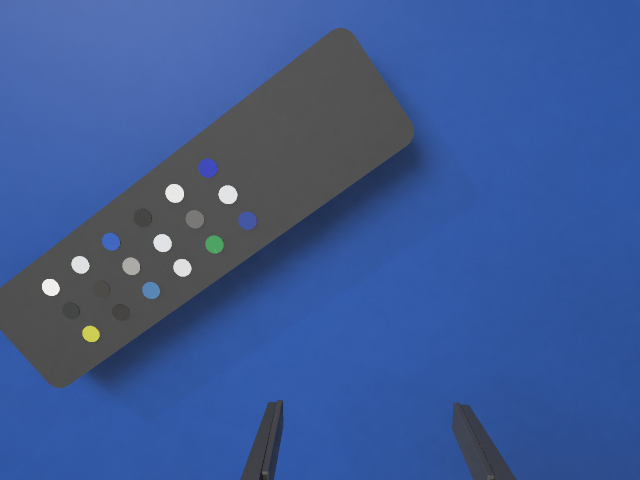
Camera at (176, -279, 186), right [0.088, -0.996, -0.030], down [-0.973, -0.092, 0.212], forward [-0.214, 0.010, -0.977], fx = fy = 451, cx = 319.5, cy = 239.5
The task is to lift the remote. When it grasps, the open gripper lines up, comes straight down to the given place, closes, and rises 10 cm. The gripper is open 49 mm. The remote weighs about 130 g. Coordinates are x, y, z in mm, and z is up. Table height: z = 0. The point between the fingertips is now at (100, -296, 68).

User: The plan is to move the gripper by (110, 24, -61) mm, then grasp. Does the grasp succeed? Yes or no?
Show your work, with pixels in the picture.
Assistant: Open fingertips: (258, 48) and (390, 47)
Their height above the table: 8 mm
Way in: clear.
The fingers overlap it by 11 mm from their tips.
They meet a corner or a slope.
That's too steep for friction to hold.
Answer: No

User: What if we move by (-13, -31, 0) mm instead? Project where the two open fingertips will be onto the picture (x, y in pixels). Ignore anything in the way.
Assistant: (382, 460) and (549, 463)
